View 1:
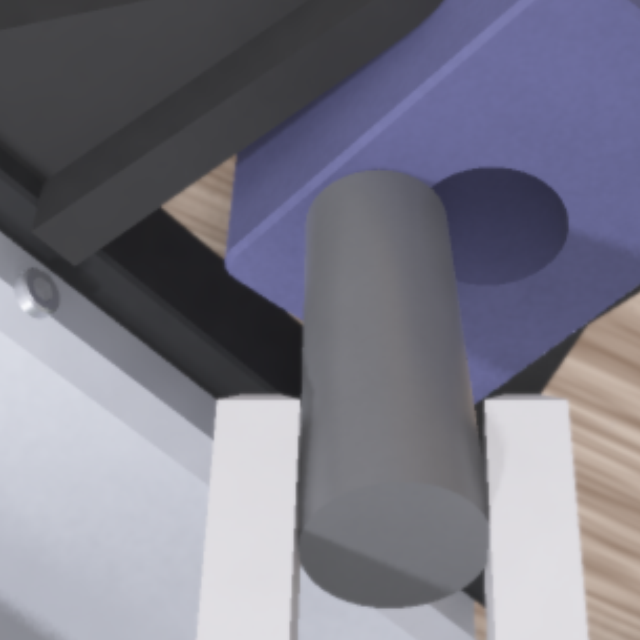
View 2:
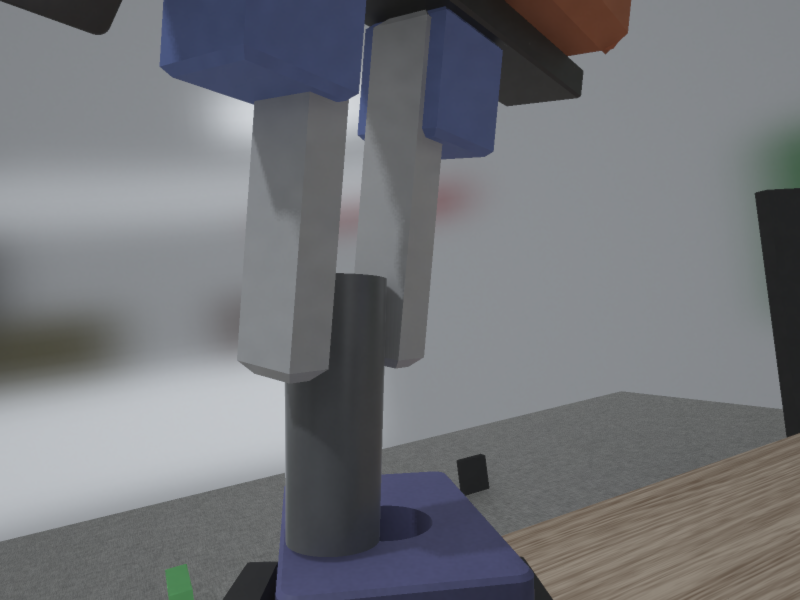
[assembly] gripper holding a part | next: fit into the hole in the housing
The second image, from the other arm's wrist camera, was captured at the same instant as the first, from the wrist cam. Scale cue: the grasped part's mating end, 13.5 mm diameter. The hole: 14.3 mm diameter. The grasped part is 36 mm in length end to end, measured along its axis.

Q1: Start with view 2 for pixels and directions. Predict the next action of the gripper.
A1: Swing the part's back end 3 deg to the near side, pivoting on its leading end. Move the part 7.4 mm right and 7.1 mm to the far side. Then slide it straight in.
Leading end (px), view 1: [376, 225]
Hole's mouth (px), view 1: [489, 227]
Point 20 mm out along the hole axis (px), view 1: [500, 394]
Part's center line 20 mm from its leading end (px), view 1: [386, 389]
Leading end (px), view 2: [333, 539]
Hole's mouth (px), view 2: [384, 521]
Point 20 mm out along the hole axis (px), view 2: [383, 387]
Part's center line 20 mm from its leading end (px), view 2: [334, 391]
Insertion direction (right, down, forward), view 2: [0.01, 1.00, -0.01]
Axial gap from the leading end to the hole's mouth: 0.5 mm
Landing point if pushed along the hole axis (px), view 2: [333, 542]
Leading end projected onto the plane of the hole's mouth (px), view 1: [376, 221]
